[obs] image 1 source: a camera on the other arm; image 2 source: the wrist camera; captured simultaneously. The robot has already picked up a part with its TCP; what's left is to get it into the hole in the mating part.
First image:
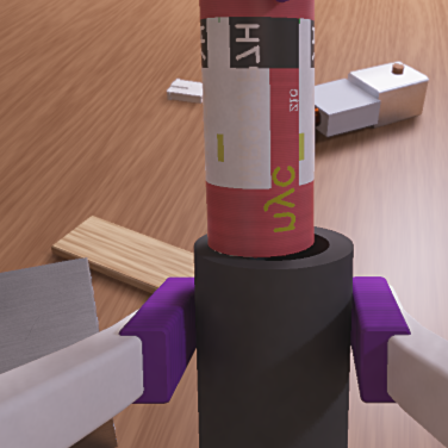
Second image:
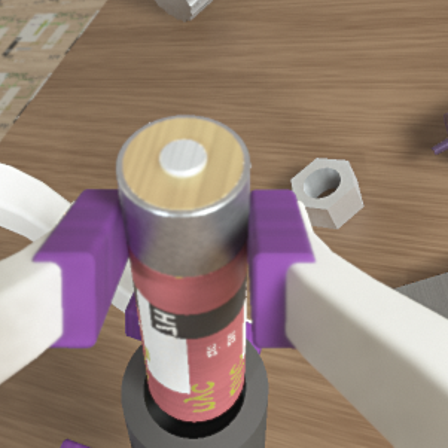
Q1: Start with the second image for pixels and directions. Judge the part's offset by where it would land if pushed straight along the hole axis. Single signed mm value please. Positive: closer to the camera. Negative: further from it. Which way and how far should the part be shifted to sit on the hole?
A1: 2.6
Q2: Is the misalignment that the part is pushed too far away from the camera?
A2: Yes
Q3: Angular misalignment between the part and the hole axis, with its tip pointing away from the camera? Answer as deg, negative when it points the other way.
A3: -1
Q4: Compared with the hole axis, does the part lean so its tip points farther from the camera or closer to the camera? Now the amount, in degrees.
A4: Closer, 1°
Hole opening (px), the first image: [274, 243]
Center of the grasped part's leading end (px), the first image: [261, 242]
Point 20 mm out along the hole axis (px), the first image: [274, 143]
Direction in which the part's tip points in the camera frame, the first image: [0.00, 0.98, 0.22]
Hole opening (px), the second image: [194, 386]
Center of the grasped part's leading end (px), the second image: [196, 374]
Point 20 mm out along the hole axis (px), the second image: [191, 340]
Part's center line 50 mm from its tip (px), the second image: [187, 237]
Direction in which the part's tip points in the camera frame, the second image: [-0.01, 0.73, 0.69]
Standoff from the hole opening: 0.3 mm
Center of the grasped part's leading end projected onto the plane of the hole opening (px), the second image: [196, 375]
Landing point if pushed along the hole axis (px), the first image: [261, 244]
